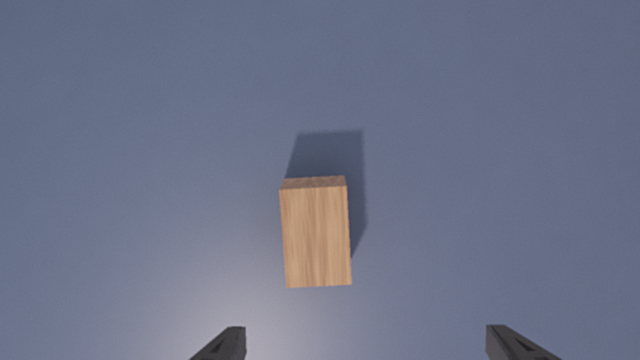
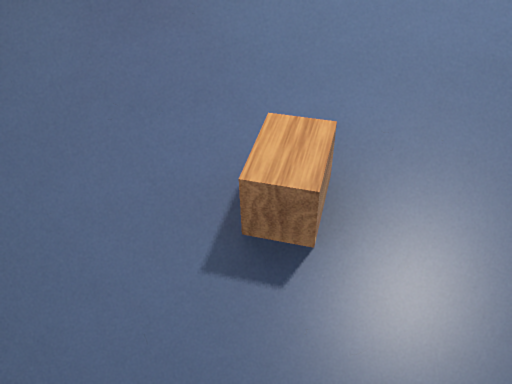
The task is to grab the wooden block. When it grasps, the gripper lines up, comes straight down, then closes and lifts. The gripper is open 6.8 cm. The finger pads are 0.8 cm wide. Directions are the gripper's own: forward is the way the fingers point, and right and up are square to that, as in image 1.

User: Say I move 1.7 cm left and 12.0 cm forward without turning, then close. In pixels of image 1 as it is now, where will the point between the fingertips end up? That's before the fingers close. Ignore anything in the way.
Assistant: [316, 231]

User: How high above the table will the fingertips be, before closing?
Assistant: 3.3 cm

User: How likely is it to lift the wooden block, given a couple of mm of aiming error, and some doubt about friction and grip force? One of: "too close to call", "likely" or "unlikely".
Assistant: too close to call

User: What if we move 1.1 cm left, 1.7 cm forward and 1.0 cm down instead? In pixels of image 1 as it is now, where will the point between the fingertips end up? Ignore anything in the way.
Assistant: [328, 344]

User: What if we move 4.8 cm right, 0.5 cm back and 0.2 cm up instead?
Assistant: [540, 338]

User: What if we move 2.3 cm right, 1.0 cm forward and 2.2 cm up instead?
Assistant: [441, 253]

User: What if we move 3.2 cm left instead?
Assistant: [254, 339]

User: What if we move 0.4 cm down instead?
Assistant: [365, 352]
